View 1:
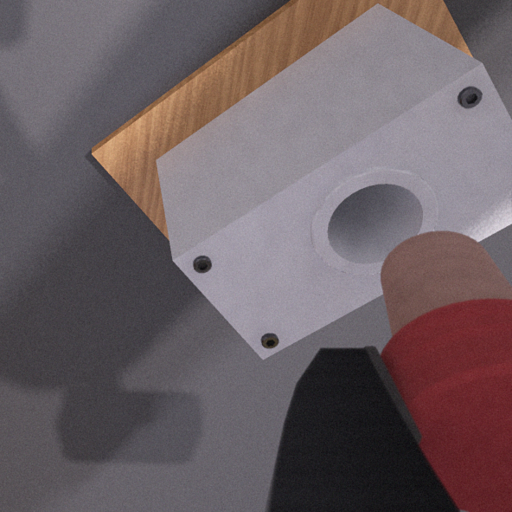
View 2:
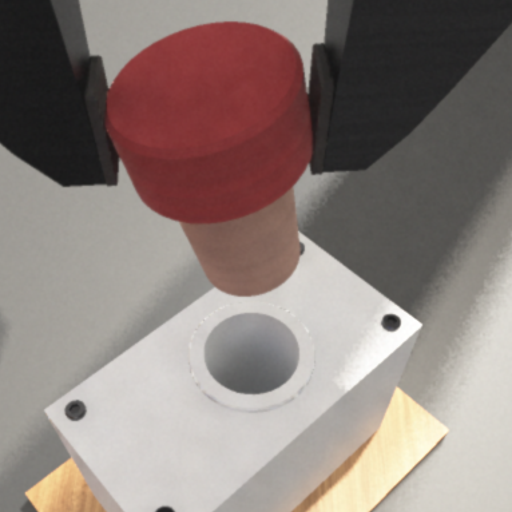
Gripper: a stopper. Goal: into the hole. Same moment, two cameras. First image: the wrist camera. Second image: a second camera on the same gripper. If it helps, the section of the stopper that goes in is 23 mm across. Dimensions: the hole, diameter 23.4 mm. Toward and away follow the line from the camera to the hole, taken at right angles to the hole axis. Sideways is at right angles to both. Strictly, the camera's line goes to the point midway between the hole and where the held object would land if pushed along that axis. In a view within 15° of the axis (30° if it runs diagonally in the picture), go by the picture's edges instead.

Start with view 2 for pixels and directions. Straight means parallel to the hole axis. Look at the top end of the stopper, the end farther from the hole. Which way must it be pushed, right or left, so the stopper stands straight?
Right
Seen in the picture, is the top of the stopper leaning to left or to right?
left
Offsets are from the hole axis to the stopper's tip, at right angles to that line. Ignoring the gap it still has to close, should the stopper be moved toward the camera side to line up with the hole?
Yes
